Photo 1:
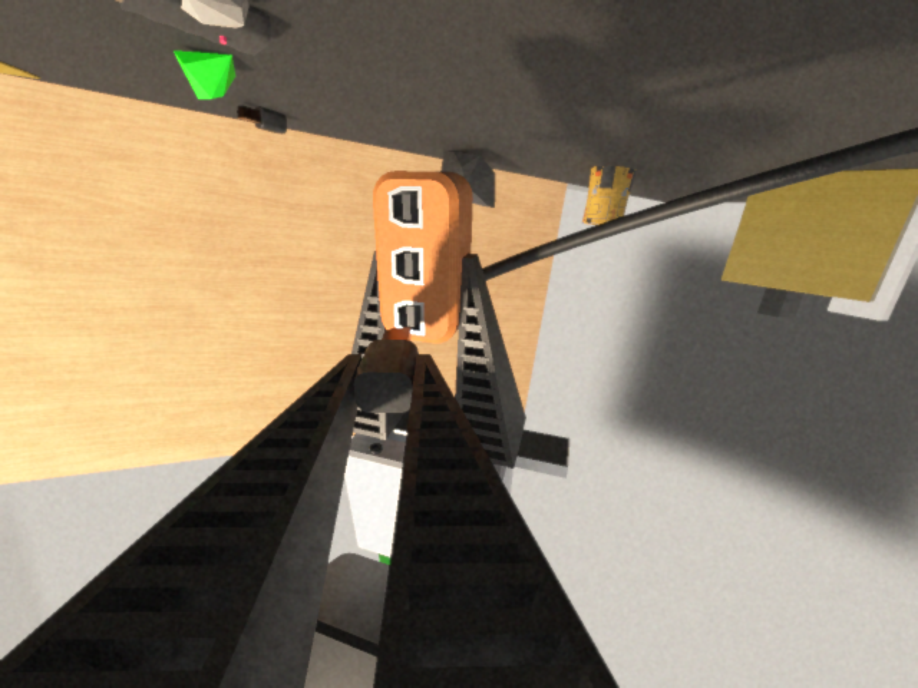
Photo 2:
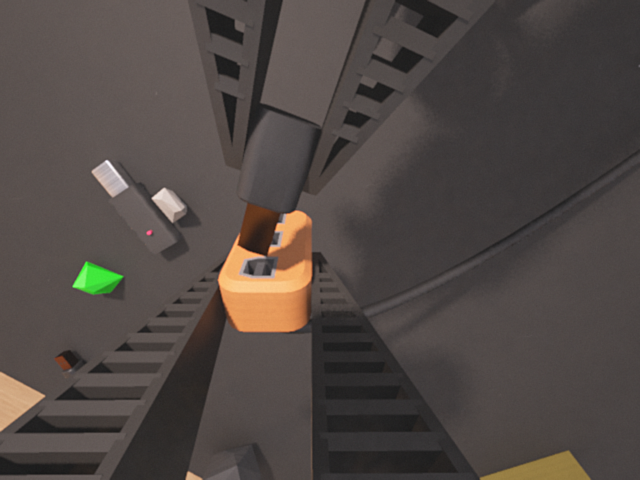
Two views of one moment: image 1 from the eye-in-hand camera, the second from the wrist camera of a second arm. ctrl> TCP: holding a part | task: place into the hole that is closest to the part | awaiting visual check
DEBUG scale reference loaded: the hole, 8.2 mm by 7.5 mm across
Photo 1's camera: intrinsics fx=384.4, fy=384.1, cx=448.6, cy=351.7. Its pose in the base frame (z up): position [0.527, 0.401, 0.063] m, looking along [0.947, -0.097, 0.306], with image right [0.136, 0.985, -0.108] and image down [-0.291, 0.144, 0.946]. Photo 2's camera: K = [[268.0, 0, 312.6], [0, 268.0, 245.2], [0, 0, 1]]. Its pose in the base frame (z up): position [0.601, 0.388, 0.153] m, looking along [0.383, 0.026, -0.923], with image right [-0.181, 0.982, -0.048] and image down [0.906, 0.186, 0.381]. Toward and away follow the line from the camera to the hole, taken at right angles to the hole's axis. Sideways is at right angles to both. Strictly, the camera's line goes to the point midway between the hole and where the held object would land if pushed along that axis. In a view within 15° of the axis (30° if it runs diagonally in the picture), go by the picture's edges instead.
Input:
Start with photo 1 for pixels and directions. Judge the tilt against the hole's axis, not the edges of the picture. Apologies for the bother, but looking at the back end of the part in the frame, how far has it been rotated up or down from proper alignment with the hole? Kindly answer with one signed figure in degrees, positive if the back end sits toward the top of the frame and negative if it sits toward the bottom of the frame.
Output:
-12°
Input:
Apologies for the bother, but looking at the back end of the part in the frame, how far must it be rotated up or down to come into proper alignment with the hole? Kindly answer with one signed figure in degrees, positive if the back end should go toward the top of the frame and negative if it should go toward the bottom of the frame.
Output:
+12°
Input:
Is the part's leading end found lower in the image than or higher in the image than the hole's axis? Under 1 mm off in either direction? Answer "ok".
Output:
Lower
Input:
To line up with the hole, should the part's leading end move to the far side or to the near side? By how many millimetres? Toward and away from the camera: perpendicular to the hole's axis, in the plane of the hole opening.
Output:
Near side, 2.2 mm
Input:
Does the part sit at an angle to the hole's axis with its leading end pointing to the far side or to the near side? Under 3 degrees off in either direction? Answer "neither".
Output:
Far side
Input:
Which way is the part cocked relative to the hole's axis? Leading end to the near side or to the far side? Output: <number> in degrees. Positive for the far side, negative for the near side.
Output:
15
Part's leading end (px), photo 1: [398, 340]
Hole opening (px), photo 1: [409, 317]
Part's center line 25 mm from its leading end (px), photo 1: [386, 382]
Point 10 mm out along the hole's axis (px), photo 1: [394, 329]
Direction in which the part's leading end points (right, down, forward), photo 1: [-0.02, -0.41, 0.91]
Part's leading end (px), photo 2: [254, 244]
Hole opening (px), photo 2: [259, 266]
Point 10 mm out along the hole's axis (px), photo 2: [255, 234]
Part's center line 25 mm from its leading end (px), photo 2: [283, 140]
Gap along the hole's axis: 9.1 mm
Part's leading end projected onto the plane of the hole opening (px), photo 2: [258, 274]
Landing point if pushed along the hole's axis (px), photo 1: [411, 328]
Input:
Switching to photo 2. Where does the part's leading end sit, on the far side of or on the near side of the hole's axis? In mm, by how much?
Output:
Near side, 3.6 mm
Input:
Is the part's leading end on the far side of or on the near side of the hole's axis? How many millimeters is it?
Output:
Near side, 3.6 mm
